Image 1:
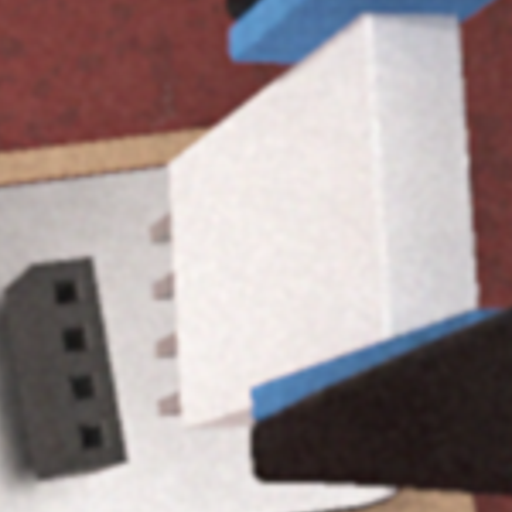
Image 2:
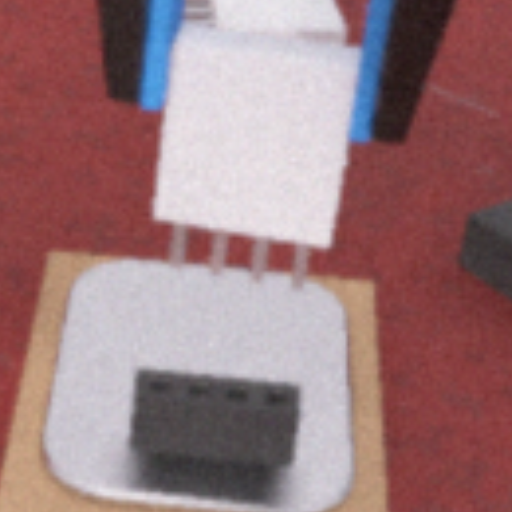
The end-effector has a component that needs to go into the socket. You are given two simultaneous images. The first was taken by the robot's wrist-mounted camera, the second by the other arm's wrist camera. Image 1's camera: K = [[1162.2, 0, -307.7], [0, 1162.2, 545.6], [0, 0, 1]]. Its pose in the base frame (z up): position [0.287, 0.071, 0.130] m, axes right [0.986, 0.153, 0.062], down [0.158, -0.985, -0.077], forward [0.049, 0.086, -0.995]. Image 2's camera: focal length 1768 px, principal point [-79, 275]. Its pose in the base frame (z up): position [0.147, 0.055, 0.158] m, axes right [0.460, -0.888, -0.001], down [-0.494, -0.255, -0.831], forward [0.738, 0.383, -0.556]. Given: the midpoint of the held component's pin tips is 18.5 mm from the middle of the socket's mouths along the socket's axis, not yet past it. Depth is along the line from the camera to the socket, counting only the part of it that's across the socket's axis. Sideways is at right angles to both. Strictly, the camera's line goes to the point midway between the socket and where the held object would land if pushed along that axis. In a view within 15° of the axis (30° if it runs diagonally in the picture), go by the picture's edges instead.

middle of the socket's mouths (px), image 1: [80, 362]
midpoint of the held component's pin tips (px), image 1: [162, 321]
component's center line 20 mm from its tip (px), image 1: [303, 248]
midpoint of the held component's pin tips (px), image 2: [236, 275]
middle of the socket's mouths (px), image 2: [217, 390]
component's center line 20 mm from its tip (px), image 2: [255, 135]
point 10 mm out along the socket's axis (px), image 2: [224, 328]
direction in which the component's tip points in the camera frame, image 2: [-0.02, 0.84, 0.54]
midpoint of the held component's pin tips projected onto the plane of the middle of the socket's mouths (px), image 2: [222, 392]
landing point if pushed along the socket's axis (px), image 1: [78, 369]

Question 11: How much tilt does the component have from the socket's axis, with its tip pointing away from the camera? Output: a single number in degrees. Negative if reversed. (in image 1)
-1.1

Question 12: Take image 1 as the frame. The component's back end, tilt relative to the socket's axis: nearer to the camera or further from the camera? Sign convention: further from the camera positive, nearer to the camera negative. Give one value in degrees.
1.1

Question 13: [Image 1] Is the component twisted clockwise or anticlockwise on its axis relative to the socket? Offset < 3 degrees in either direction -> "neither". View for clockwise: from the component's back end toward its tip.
clockwise

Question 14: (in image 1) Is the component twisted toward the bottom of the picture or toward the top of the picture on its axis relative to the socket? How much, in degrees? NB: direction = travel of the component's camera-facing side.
up, 6.9 degrees
